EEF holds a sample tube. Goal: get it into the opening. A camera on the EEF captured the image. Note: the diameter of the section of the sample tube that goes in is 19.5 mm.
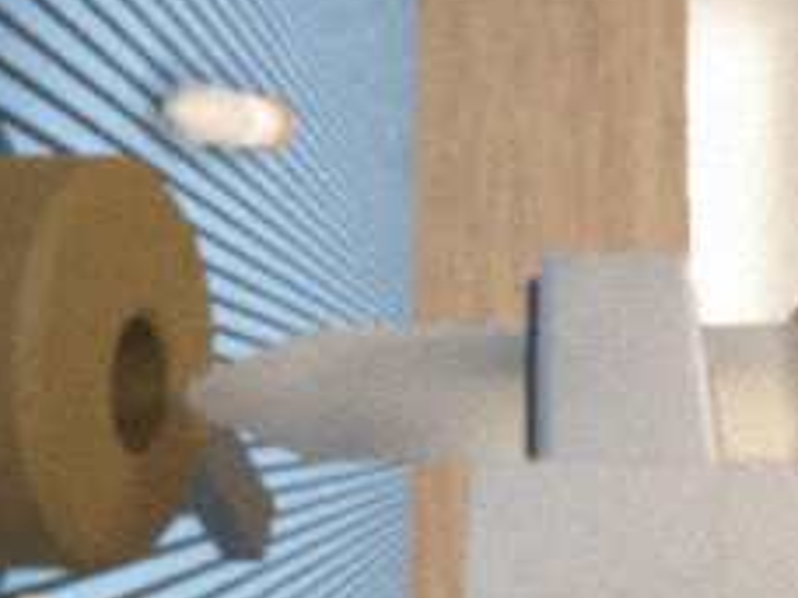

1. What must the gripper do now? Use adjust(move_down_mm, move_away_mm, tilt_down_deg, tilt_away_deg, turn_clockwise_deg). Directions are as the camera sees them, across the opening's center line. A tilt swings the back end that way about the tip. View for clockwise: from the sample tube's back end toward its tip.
adjust(-1.4, 1.0, 1, 2, 0)
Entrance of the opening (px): x=147, y=385
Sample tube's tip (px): x=194, y=395
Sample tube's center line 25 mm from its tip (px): x=368, y=394
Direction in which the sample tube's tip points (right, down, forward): [-1.00, 0.01, 0.03]
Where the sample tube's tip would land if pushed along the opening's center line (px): x=143, y=395
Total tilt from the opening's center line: 2°
